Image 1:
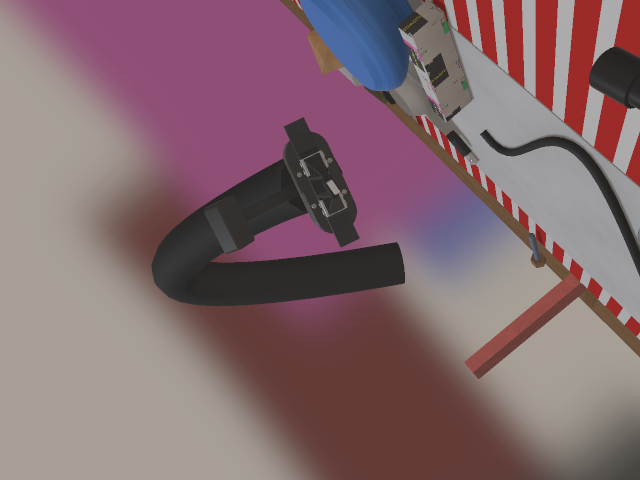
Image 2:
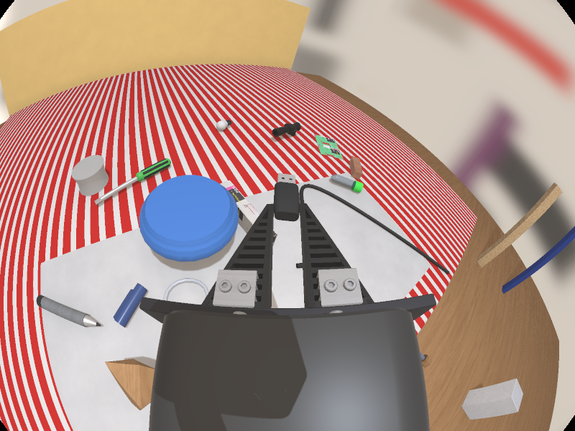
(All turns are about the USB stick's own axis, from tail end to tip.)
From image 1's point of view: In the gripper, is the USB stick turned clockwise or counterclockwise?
counterclockwise

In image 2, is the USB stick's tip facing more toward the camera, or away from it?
away
